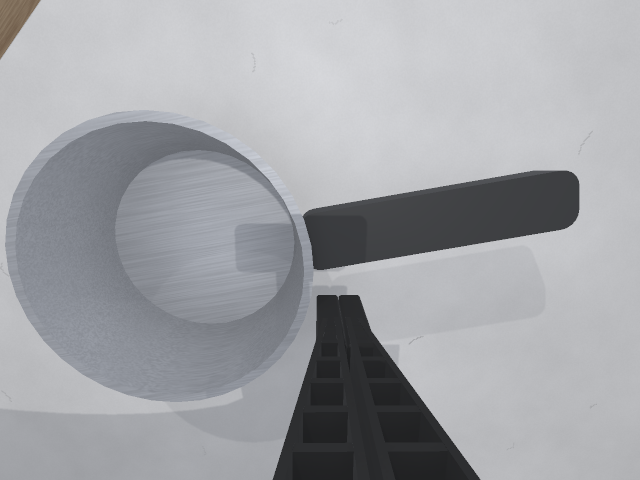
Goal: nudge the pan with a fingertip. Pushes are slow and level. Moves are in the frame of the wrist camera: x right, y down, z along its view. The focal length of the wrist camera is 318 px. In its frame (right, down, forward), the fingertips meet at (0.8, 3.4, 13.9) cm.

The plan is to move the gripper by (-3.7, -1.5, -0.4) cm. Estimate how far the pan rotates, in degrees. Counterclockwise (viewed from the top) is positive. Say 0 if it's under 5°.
0

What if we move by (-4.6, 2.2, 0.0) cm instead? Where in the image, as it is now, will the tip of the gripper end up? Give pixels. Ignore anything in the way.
(233, 366)

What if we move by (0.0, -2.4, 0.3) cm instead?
(337, 260)
